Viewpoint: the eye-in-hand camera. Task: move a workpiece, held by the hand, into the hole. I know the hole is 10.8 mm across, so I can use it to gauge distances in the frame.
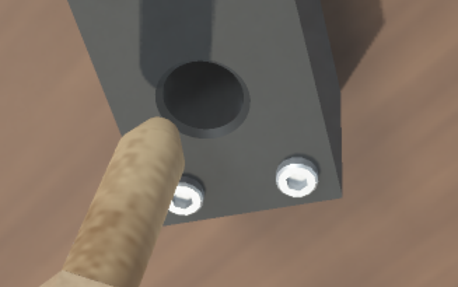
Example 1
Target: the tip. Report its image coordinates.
(161, 132)

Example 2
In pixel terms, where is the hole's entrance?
(202, 100)

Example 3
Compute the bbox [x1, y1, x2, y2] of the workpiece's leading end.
[143, 117, 179, 147]

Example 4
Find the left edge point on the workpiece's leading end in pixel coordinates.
(143, 128)

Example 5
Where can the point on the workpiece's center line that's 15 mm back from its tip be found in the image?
(130, 206)

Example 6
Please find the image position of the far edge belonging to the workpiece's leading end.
(159, 147)

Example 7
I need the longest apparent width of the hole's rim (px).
82

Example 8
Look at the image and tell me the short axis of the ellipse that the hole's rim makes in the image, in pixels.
67

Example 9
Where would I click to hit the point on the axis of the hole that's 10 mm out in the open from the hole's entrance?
(197, 146)

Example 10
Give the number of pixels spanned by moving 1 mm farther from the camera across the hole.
6.3

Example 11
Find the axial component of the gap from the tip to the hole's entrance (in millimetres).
6.6

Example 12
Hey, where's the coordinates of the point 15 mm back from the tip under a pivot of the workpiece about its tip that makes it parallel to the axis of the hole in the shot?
(150, 207)

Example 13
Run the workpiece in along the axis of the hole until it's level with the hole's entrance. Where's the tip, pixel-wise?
(165, 102)

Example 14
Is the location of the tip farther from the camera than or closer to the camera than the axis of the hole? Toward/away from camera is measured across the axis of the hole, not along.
farther

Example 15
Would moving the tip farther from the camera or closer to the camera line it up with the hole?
closer

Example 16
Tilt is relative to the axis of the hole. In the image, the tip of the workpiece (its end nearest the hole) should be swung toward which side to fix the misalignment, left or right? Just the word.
left

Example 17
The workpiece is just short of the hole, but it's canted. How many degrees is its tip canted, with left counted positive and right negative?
-9°

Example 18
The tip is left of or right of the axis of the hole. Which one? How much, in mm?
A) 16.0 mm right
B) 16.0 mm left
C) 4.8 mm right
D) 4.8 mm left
D

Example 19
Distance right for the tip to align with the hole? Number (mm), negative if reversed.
4.8
